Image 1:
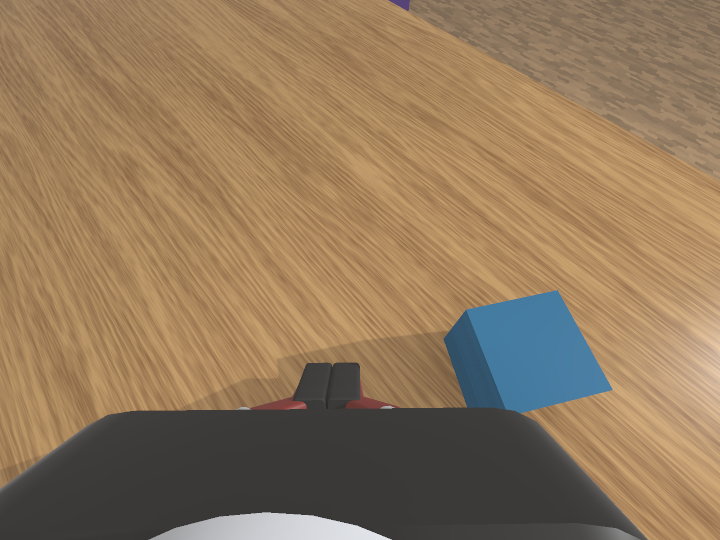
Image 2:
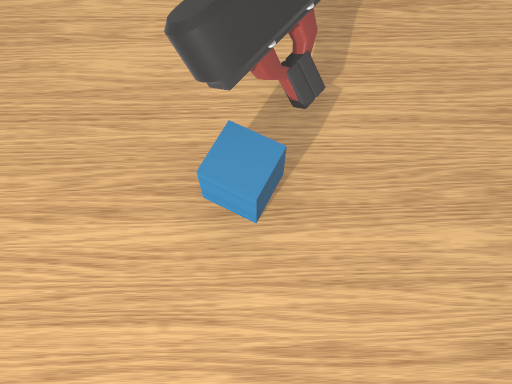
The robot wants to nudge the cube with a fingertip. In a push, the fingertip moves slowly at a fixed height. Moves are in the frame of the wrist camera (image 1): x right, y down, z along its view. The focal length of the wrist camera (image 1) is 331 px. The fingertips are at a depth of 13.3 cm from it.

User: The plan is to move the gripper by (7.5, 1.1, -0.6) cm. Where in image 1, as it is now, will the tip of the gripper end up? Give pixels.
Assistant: (526, 410)

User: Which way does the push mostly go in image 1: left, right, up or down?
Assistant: right

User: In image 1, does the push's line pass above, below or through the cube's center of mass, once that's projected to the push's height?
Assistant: Below it

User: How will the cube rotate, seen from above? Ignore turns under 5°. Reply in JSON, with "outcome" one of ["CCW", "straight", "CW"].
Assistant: {"outcome": "CCW"}
